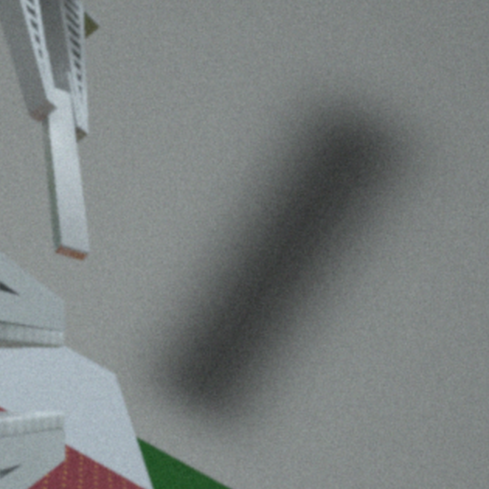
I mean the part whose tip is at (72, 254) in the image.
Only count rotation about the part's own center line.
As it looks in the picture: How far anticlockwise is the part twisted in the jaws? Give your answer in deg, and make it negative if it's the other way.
+20

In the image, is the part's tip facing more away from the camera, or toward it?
toward
